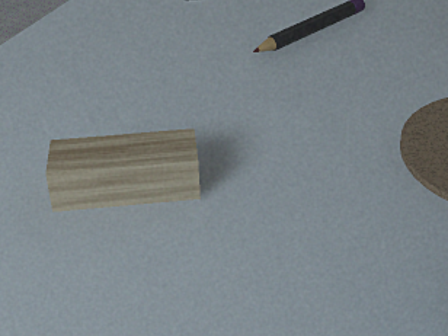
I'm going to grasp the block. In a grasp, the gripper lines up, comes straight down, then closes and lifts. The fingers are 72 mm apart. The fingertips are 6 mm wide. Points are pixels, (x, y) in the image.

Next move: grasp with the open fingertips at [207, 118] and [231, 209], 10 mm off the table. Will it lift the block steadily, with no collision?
No
